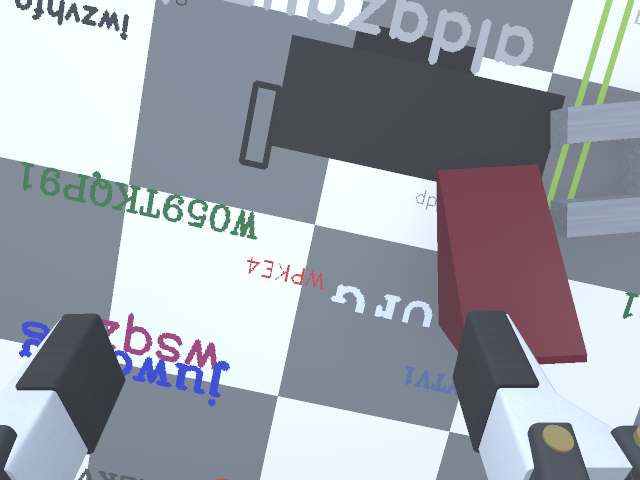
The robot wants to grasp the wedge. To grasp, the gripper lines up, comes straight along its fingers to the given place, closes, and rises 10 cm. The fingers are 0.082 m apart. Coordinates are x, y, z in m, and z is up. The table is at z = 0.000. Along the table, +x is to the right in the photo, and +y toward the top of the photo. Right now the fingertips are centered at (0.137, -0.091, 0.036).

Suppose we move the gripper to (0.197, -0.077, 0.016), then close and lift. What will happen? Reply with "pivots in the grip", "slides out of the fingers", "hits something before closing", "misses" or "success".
success
